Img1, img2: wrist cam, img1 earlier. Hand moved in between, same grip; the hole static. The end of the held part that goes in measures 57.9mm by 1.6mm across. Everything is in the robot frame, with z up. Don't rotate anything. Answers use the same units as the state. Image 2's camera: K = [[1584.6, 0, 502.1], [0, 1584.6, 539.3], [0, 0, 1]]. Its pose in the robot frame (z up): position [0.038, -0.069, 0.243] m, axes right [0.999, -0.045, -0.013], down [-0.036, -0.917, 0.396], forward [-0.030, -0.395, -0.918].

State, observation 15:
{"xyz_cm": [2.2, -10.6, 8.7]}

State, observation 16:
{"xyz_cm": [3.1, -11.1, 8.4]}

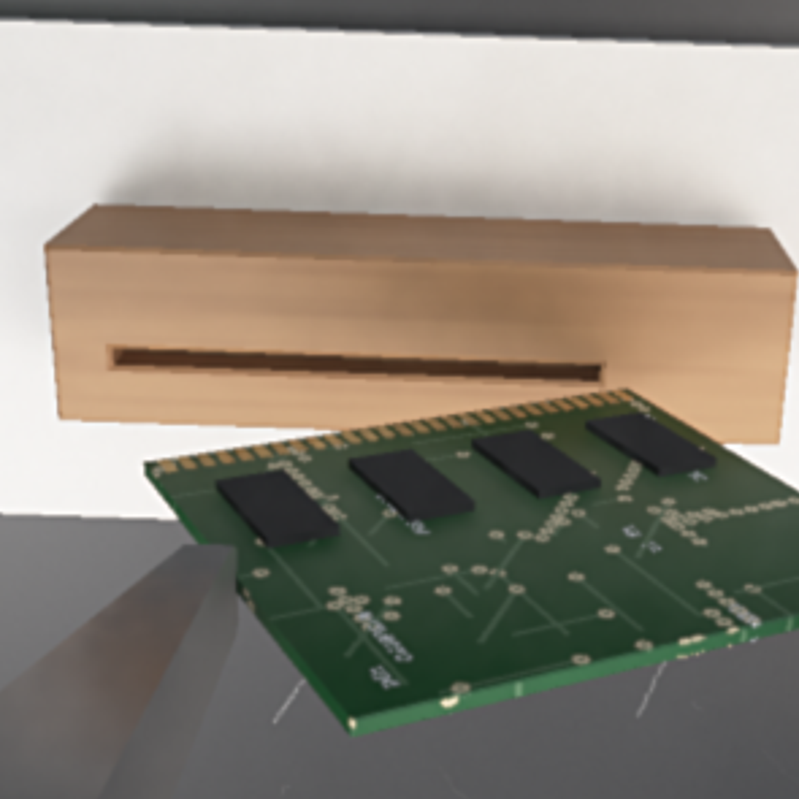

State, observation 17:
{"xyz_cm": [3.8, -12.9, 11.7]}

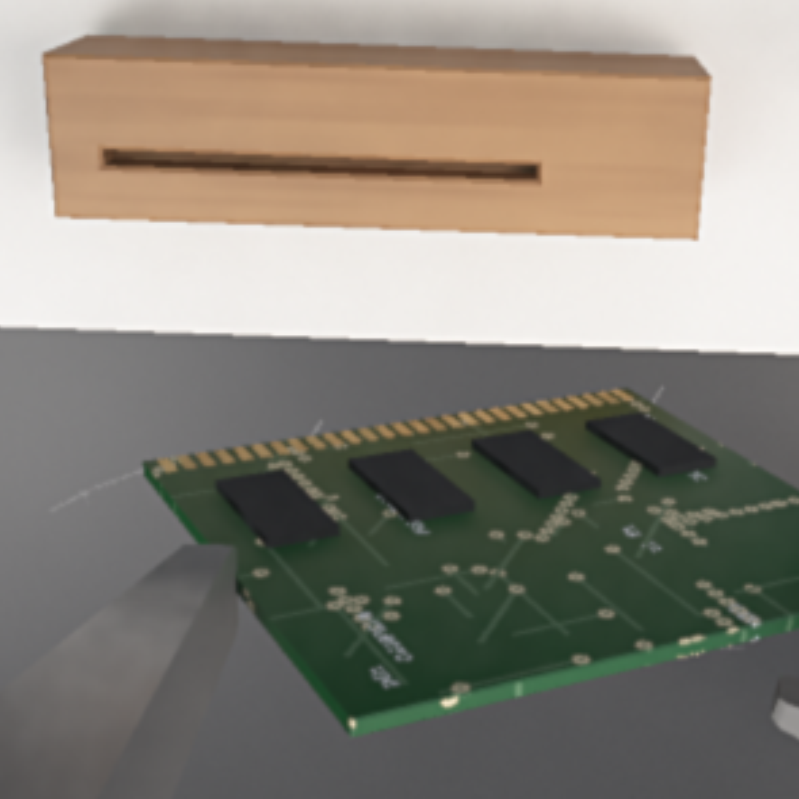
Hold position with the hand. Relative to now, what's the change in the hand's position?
[0.0, 0.0, 0.0]
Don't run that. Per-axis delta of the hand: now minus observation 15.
[1.6, -2.3, 3.0]
